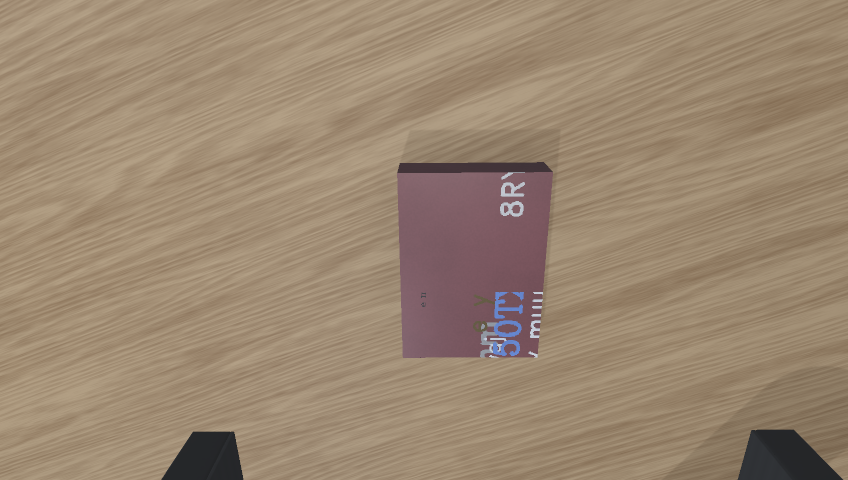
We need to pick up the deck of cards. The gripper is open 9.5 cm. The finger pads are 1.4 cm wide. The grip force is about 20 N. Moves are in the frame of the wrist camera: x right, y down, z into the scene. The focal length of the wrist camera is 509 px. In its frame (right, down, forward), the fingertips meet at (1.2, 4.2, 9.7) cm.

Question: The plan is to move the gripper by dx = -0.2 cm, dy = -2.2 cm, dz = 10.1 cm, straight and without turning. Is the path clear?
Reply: Yes.

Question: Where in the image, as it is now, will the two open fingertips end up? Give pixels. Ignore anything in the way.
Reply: (329, 291) and (574, 289)

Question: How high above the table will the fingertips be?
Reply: 2.5 cm

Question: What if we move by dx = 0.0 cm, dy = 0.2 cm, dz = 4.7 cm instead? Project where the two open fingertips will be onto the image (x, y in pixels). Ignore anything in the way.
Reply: (299, 394) and (637, 393)
